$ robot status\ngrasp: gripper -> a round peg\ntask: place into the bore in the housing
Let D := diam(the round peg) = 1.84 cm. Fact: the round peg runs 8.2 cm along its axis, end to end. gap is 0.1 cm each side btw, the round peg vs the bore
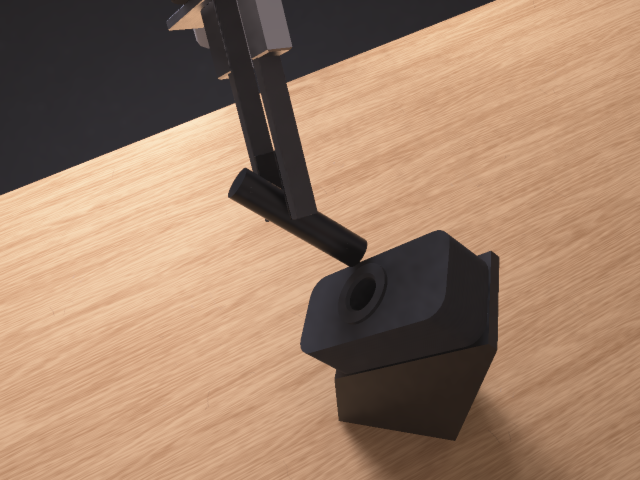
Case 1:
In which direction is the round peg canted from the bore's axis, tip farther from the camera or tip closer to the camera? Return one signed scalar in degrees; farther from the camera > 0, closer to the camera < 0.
-5
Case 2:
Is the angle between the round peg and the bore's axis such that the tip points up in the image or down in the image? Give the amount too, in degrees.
Up, 3 degrees
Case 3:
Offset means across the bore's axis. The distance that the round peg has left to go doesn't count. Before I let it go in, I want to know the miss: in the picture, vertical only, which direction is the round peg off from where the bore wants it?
Up
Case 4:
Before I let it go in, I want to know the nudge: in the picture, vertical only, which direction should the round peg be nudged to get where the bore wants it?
Down
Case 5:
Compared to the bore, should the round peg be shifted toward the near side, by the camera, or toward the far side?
Toward the near side, 20.7 mm.
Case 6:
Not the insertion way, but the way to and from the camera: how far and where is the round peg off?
20.7 mm too far from the camera
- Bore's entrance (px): (360, 292)
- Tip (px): (357, 252)
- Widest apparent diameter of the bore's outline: 37 px
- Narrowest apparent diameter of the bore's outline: 21 px
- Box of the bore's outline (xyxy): [347, 275, 373, 309]
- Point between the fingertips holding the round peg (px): (290, 217)
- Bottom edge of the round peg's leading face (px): (349, 266)
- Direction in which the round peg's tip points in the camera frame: [0.80, 0.47, 0.38]
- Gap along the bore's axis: 2.7 mm
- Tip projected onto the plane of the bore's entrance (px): (360, 255)
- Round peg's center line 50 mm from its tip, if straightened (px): (291, 209)
